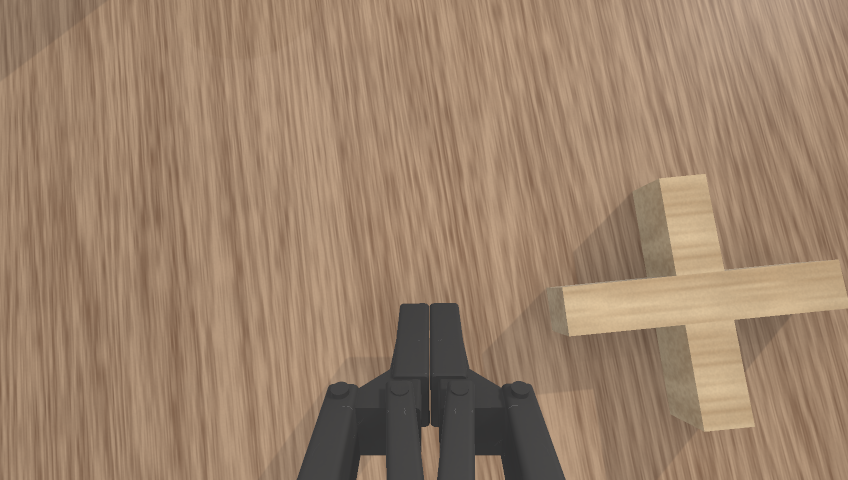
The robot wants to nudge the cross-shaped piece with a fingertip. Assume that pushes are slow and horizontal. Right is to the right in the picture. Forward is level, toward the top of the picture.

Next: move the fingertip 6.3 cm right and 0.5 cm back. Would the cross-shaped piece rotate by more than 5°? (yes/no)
yes
